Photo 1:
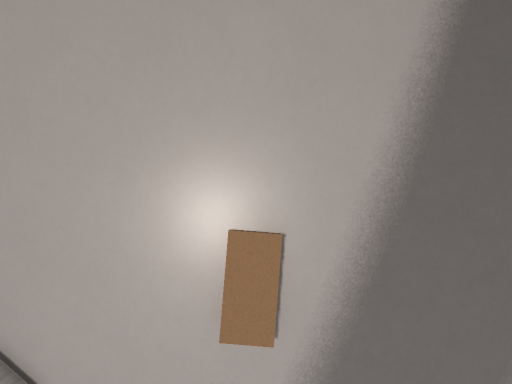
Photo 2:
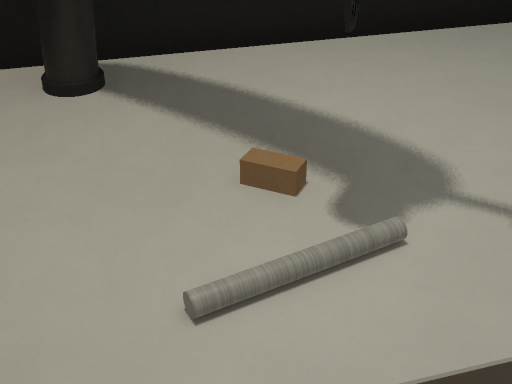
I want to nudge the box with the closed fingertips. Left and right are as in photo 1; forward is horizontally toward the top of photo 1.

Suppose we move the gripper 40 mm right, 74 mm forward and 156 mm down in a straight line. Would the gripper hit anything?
No.
